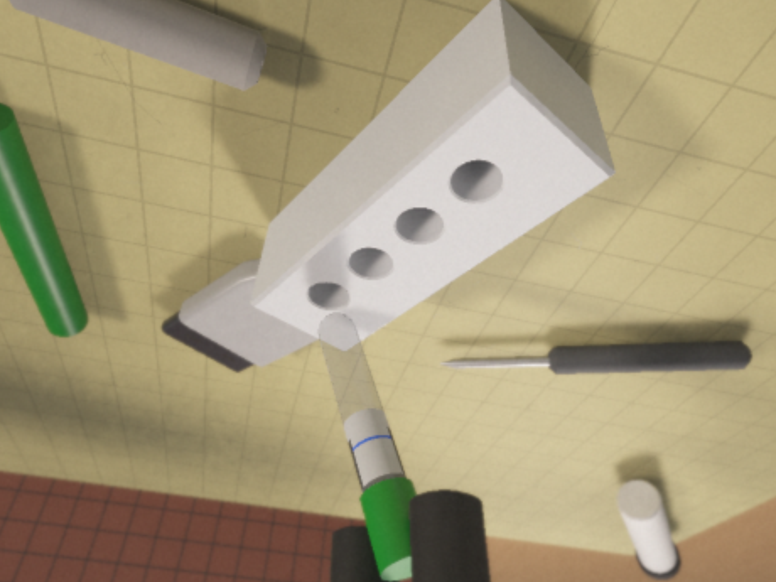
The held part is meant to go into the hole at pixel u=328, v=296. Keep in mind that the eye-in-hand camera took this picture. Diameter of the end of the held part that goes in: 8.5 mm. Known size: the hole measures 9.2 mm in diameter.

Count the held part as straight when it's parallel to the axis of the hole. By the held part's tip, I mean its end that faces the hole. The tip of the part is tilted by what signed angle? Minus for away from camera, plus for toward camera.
-6.8°

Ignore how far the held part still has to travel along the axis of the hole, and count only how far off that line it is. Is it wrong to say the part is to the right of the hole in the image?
No

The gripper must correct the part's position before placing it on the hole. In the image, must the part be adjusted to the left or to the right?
To the left

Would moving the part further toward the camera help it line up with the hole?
Yes

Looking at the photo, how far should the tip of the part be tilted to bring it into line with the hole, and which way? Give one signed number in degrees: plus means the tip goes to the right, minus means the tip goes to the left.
18.4°
